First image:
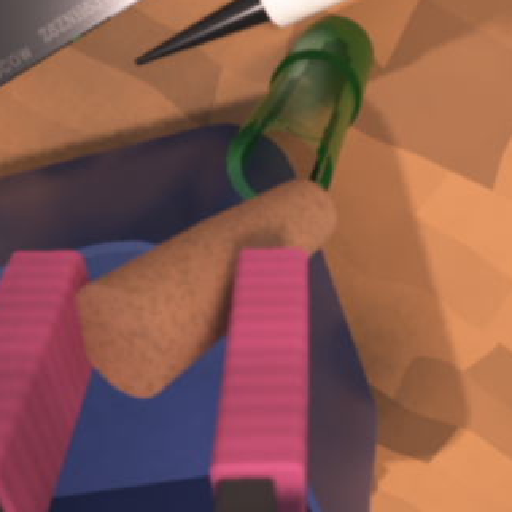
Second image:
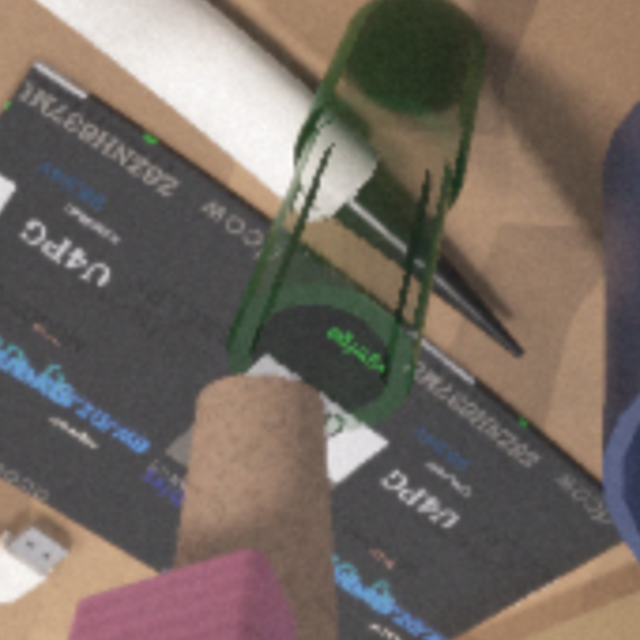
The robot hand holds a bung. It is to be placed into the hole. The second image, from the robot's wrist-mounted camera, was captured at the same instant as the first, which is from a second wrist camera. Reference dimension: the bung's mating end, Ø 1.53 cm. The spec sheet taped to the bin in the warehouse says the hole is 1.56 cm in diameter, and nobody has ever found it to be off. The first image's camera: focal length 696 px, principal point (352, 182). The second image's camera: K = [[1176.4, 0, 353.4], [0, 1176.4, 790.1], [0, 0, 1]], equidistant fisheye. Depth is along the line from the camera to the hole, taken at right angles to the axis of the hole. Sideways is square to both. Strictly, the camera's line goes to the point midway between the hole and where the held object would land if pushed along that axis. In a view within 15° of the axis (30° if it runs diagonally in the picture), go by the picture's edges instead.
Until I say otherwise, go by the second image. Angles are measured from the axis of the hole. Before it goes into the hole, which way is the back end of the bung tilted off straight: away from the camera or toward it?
The back end is tilted 20.3° away from the camera.
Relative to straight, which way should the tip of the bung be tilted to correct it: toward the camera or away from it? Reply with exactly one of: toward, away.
away
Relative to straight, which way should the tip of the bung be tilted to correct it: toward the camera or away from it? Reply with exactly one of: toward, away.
away
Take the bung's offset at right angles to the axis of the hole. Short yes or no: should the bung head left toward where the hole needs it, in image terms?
No
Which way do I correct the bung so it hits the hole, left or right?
right
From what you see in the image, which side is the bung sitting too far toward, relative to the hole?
The left
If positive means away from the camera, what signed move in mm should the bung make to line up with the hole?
+7 mm
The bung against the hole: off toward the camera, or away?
toward the camera
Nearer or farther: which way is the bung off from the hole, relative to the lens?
Nearer
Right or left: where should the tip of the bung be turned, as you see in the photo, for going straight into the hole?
right
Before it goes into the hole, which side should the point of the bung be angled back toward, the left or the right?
It should be angled back toward the right.
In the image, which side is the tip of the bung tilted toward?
Left
